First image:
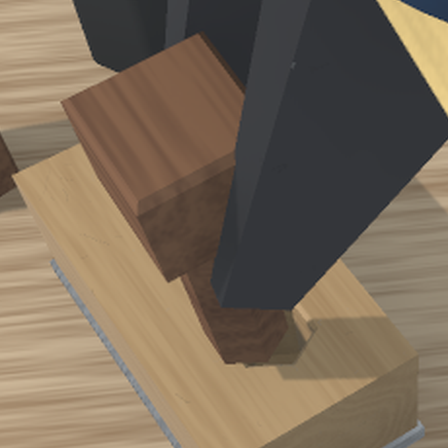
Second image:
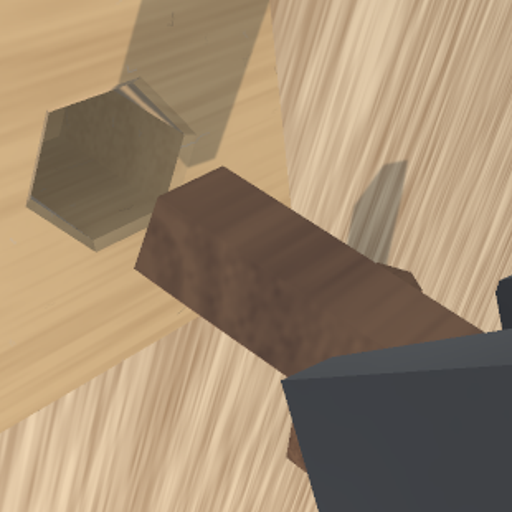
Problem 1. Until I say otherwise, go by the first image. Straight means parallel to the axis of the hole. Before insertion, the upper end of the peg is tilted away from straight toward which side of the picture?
Left
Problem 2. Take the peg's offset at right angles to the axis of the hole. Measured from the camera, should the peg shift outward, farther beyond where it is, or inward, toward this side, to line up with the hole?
Outward
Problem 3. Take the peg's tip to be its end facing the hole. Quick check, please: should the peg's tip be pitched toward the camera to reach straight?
Yes
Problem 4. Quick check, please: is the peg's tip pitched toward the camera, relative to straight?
No
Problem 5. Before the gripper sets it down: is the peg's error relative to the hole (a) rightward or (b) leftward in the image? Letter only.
b
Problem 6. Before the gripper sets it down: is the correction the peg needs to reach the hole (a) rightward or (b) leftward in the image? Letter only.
a
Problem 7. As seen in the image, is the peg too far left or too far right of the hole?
Too far left
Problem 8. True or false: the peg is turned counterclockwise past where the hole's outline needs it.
False
